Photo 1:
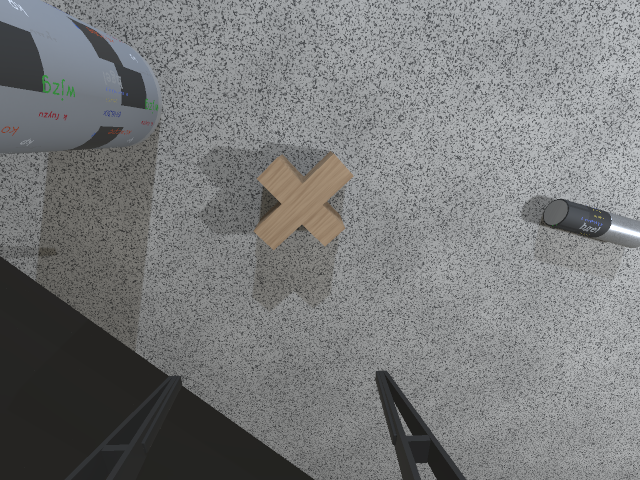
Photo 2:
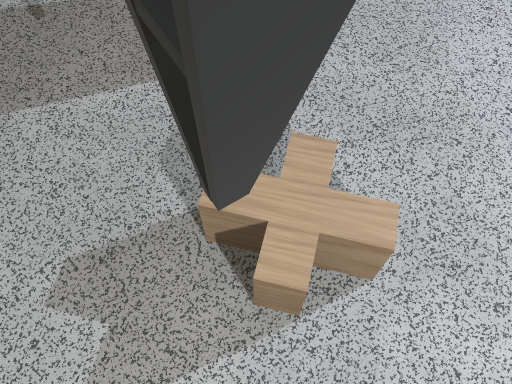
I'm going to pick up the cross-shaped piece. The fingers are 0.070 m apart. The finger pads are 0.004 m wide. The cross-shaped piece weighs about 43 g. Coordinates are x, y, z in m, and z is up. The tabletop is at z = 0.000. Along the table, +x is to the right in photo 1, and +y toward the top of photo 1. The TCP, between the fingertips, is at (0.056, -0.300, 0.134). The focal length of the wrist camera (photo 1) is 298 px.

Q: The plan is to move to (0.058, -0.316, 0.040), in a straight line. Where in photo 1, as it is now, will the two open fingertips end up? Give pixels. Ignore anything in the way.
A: (243, 290) and (347, 289)

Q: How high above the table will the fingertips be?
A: 0.040 m

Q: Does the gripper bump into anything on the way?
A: No
